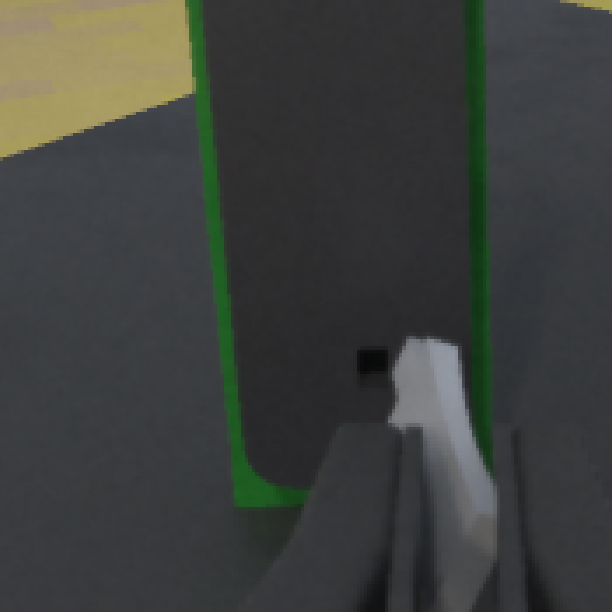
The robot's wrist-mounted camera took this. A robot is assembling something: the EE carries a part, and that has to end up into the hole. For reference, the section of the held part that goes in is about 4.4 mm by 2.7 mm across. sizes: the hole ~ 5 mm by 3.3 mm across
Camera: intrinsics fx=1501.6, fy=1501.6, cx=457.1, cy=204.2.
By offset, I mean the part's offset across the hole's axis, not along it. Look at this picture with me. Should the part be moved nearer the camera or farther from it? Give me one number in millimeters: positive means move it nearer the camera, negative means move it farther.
-5.3 mm
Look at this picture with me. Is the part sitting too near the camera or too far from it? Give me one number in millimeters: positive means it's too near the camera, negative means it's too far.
+5.3 mm
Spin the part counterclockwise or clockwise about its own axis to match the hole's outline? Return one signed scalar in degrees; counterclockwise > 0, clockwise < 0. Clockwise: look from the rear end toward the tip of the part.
+24.8
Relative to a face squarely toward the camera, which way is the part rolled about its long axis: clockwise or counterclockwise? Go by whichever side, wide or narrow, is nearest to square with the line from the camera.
Clockwise
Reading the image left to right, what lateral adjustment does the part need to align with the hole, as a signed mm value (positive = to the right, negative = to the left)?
-4.1 mm
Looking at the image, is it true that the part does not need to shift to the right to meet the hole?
Yes
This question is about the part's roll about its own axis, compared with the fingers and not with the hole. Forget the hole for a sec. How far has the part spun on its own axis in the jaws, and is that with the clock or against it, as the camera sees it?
23.4 degrees with the clock
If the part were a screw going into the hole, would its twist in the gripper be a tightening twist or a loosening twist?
It would be a tightening twist of 23.4 degrees.
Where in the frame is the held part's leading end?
[412, 357]
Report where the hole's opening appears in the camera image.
[373, 368]
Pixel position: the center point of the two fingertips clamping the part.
[457, 477]
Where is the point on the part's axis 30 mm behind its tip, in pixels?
[460, 535]
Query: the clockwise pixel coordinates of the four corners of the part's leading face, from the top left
[408, 335], [433, 343], [416, 379], [392, 371]
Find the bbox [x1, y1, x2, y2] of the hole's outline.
[356, 347, 389, 389]
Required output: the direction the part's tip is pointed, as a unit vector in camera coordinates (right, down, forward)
[-0.16, -0.39, 0.91]
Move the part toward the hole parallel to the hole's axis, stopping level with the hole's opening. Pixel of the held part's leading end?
[410, 322]
